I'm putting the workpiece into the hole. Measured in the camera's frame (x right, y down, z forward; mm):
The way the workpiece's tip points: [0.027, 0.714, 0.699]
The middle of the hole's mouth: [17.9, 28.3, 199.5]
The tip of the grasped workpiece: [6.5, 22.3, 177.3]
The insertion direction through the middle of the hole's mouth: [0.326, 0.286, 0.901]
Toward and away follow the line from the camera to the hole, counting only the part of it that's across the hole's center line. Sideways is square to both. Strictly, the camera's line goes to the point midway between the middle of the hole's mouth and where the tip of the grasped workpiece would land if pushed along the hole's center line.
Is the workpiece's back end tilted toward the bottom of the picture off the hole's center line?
no
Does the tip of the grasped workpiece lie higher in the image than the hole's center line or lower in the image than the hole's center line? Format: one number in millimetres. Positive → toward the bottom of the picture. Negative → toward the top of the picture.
3
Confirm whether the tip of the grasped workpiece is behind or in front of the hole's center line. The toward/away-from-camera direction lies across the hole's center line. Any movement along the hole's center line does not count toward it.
behind
